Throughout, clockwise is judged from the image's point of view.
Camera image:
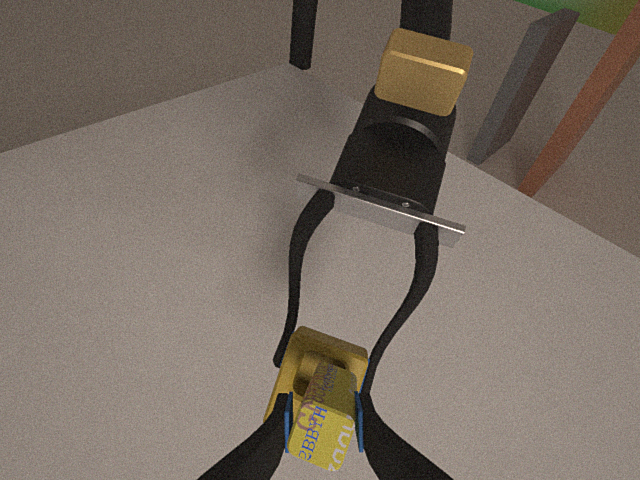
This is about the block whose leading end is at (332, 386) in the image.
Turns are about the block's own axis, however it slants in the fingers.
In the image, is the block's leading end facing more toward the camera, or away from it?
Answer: away
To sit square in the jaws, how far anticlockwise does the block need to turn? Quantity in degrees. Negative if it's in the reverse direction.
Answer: 20
